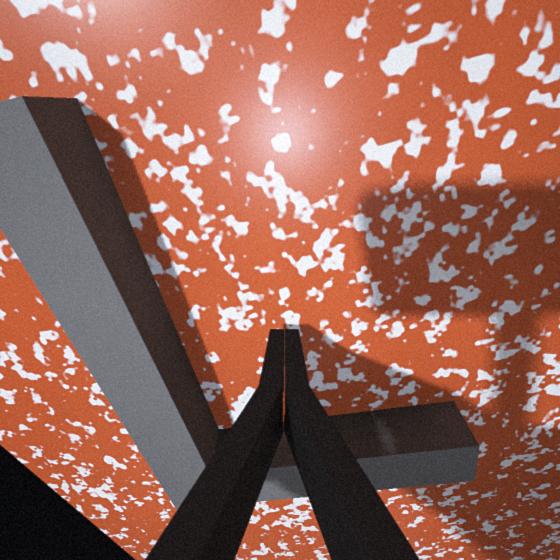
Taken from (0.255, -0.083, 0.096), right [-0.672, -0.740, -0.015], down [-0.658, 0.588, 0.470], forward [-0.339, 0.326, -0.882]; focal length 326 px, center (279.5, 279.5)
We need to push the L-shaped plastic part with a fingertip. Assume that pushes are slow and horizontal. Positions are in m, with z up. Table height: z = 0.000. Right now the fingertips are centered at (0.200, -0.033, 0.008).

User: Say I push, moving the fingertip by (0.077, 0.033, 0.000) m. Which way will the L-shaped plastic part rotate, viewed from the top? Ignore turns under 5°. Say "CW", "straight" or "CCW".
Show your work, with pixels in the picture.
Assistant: The push goes from (284, 351) to (28, 257).
In the picture, it goes mostly left.
The center of mass is at (227, 398). Projected to the push's height, it's at (228, 394).
The push's line passes above the center of mass.
Pushing left, above the center of mass, turns it counterclockwise.
Answer: CCW
